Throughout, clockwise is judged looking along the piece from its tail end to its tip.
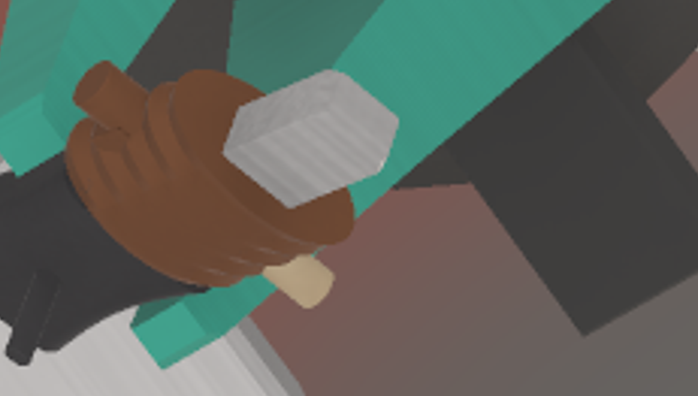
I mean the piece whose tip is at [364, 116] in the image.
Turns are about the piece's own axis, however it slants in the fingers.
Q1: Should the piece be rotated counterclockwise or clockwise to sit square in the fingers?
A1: counterclockwise
